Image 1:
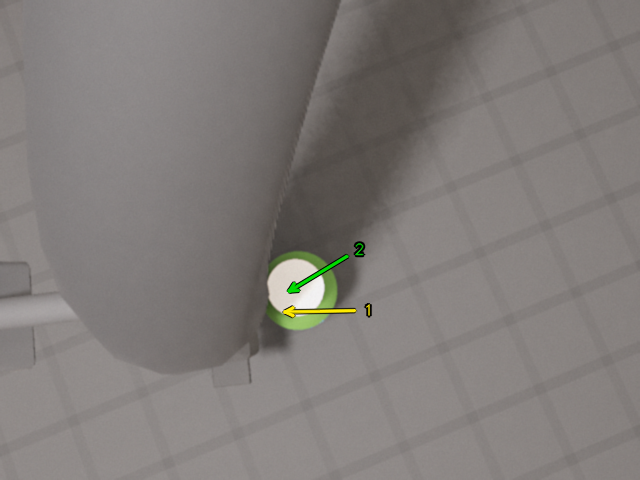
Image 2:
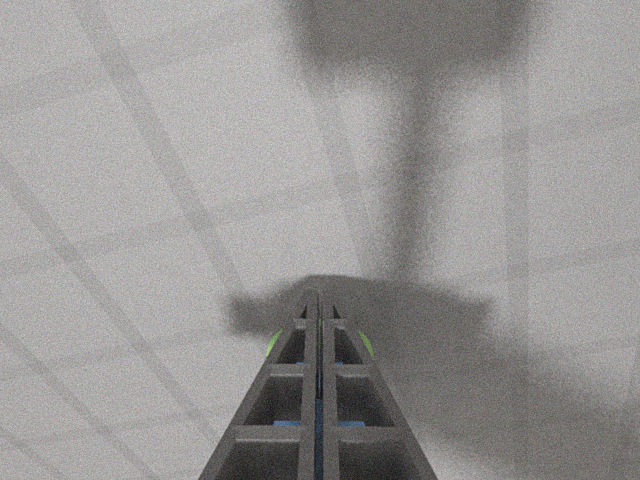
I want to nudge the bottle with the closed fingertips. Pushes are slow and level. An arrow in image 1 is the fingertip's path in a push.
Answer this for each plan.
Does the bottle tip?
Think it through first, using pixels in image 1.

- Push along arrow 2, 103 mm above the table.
Center of mass: (299, 292)
Path: (347, 256) to (289, 291)
The push is 103 mm up, and the edge of the base is 21 mm past the center of mass.
Tipping takes table friction over about 0.2, and most tables have more.
Answer: Yes
